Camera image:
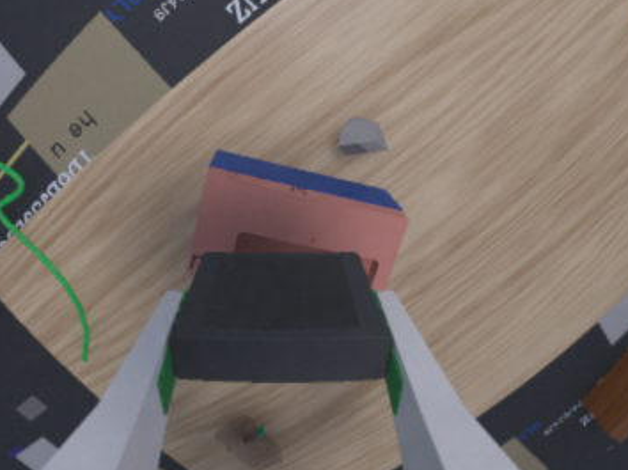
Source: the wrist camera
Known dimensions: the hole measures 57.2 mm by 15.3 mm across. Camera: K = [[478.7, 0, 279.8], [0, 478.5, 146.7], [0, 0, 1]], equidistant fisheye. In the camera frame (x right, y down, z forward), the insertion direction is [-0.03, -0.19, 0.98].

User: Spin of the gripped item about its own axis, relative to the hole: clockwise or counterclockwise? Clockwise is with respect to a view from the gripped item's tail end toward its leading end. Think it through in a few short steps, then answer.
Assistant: Across its leading end, its midline runs from (204, 269) to (357, 269)
Matched to the hole, that would run from (205, 252) to (354, 286)
So it's rolled about 14° counterclockwise
=> Counterclockwise
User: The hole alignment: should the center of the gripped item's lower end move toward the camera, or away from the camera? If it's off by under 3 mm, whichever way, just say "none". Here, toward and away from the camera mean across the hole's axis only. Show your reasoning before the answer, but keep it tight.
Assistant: Leading end at (280, 270), hole at (306, 264)
Gap along the axis ≈ 12.8 mm
Pushed straight in, it lands at (279, 256)
Its miss has a component of 11.3 px toward the camera
Scale that way ≈ 2.33 px/mm
Offset = 11.3 / 2.33 = 4.8 mm
=> Away
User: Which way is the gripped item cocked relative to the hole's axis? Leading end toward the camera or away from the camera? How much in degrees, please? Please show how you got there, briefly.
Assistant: Leading end at (280, 270)
50 mm back along its center line: (280, 349)
If it were straight, that would be at (286, 350)
The difference has a component of 1.3 px toward the camera
At about 2.99 px/mm, that's 1.3 / 2.99 = 0.4 mm
Its tail end leans asin(0.4 / 50) = 0° that way
=> 0 degrees
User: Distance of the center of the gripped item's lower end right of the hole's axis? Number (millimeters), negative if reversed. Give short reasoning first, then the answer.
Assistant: Leading end at (280, 270), hole at (306, 264)
Gap along the axis ≈ 12.8 mm
Pushed straight in, it lands at (279, 256)
Its miss has a component of 24.9 px left
Scale that way ≈ 2.58 px/mm
Offset = 24.9 / 2.58 = 9.7 mm
=> -9.7
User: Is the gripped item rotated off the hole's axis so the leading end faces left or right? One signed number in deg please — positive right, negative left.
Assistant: 2
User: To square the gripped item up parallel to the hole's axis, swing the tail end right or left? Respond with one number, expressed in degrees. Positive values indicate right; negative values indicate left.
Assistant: 2
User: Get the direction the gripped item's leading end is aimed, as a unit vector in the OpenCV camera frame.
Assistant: [0.01, -0.18, 0.98]
